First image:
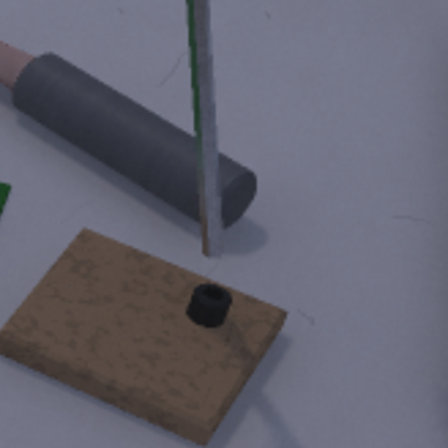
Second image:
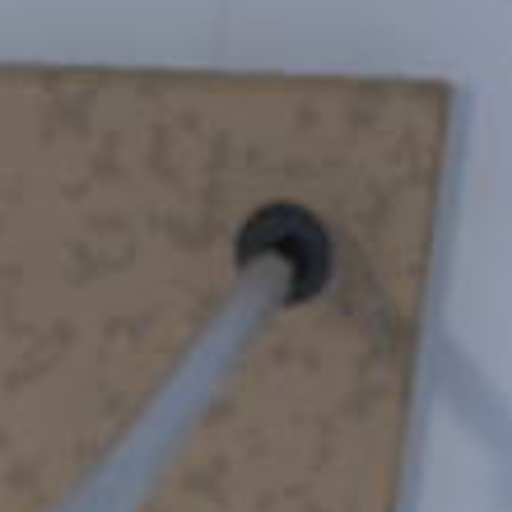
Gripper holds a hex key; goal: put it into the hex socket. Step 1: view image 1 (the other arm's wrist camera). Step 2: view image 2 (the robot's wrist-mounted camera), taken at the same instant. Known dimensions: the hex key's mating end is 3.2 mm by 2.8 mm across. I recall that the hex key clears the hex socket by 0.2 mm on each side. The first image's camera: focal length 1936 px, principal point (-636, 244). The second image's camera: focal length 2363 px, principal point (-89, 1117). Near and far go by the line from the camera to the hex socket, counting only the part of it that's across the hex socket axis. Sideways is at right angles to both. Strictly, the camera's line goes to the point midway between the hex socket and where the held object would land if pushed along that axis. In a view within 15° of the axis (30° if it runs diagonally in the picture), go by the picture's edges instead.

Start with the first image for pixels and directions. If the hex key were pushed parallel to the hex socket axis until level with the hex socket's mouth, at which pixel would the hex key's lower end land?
(200, 288)

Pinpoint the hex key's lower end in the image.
(213, 253)

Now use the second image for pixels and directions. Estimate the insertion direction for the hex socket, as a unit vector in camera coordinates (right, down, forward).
[0.01, -0.48, 0.88]

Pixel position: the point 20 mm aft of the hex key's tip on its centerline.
(203, 363)

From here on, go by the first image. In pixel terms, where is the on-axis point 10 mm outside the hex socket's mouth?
(231, 246)

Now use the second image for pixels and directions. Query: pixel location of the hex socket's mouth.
(288, 260)

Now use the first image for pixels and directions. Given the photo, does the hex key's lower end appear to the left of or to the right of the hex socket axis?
left

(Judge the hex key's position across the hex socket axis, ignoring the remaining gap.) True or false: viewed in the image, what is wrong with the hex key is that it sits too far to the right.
False

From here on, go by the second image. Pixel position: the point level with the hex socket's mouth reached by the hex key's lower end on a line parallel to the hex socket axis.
(255, 257)

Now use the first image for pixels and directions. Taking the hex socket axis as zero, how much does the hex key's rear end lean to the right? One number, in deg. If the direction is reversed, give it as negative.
-17.3

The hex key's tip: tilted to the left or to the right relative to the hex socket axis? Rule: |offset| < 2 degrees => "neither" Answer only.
right

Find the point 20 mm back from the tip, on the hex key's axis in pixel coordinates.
(206, 150)

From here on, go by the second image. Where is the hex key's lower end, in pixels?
(269, 277)

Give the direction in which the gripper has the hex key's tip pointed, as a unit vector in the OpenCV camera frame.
[0.30, -0.52, 0.80]

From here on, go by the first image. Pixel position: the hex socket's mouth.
(213, 293)

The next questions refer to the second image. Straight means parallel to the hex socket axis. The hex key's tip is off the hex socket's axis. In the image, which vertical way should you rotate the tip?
Down

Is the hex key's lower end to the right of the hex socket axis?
no

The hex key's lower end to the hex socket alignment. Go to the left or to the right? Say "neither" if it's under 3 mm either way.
neither
